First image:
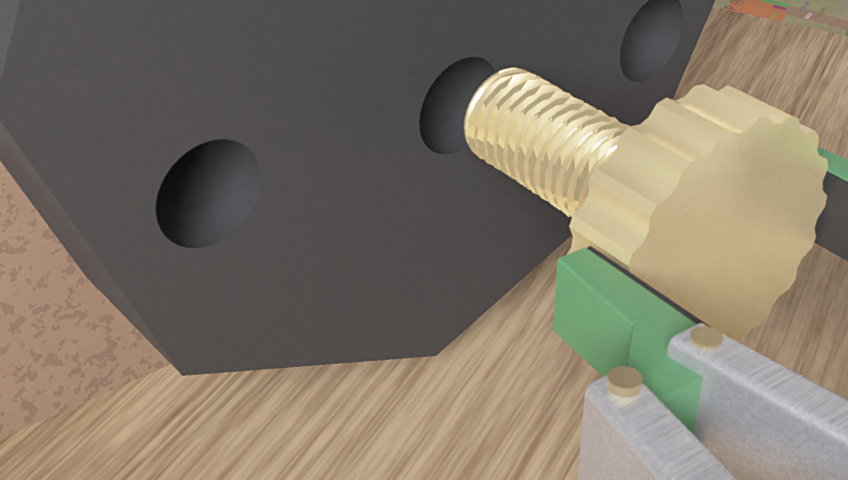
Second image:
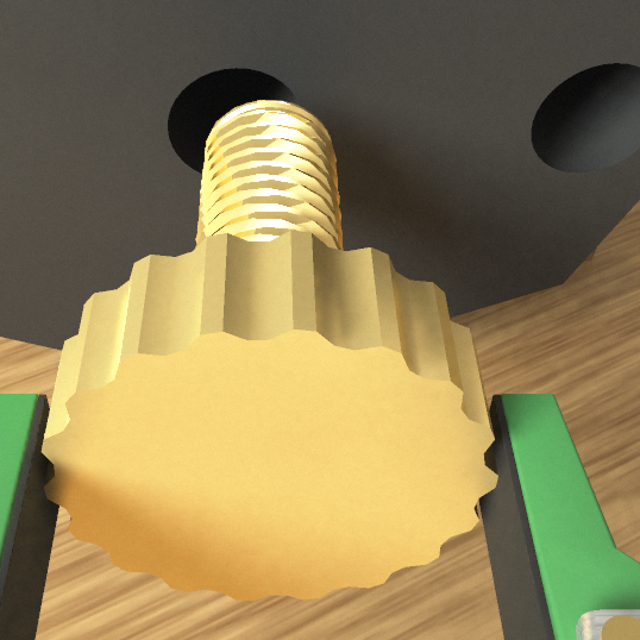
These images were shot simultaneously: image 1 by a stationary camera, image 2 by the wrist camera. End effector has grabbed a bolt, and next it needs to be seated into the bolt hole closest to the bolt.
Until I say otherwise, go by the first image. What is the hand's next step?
Swing the bolt's back end 5° away from the camera, pivoting on its tip. Shift the bolt 3 mm down in the image and 4 mm towards the camera. Then push it straight in.
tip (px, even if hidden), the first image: (501, 112)
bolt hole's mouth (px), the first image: (459, 106)
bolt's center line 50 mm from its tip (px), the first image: (681, 222)
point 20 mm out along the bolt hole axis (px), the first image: (528, 146)
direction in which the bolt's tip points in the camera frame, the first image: [-0.57, -0.45, 0.69]
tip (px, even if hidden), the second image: (269, 153)
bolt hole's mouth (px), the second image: (235, 127)
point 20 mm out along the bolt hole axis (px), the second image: (243, 211)
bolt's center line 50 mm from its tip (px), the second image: (269, 409)
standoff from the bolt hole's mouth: 7 mm
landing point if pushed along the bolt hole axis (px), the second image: (266, 124)
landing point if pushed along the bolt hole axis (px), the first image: (477, 98)
